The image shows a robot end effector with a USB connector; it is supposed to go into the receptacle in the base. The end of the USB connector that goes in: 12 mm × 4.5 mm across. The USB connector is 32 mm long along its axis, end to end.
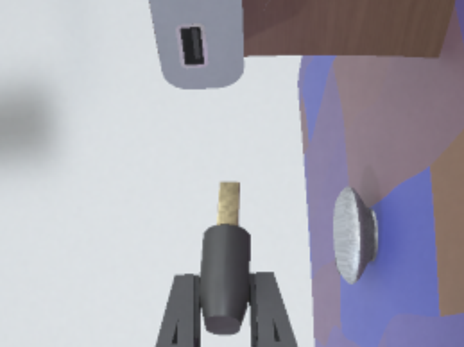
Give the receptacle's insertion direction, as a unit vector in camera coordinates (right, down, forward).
[-0.01, -0.91, 0.42]
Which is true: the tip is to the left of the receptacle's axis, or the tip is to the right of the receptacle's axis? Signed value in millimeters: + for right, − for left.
8.3
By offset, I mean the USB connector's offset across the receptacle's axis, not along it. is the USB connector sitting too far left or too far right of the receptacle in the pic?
too far right
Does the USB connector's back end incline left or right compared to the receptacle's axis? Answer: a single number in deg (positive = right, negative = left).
-4.3
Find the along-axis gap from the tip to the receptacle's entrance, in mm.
37.2 mm
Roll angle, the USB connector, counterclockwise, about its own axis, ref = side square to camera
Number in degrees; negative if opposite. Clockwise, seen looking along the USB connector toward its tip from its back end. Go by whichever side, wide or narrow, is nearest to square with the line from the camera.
2.1
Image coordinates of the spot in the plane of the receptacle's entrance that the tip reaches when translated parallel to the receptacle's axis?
(225, 85)
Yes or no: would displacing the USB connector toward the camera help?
Yes
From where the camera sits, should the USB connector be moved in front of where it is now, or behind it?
in front
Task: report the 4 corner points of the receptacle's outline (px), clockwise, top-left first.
(179, 27), (200, 26), (204, 64), (185, 65)
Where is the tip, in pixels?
(229, 196)
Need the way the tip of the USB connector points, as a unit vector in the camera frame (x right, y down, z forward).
[0.06, -0.92, 0.39]
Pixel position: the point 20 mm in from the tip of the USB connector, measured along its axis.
(225, 274)
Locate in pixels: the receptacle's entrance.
(192, 46)
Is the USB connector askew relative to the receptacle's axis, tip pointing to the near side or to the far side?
near side
